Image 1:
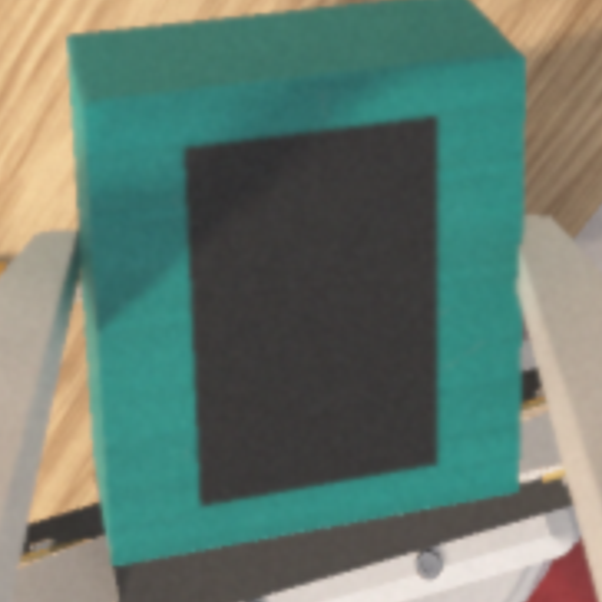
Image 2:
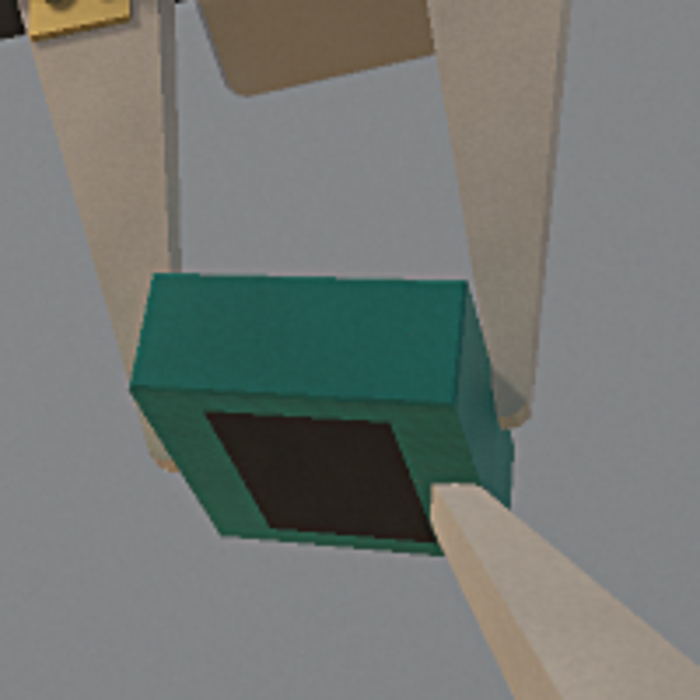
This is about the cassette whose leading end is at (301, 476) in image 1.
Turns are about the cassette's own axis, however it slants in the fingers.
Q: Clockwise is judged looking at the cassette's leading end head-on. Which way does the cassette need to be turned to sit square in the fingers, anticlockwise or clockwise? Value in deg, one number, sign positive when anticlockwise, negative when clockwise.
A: +12

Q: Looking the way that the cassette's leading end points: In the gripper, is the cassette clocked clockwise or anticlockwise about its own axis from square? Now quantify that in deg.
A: 12° anticlockwise

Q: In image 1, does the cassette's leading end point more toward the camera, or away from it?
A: away

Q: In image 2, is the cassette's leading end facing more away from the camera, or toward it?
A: toward
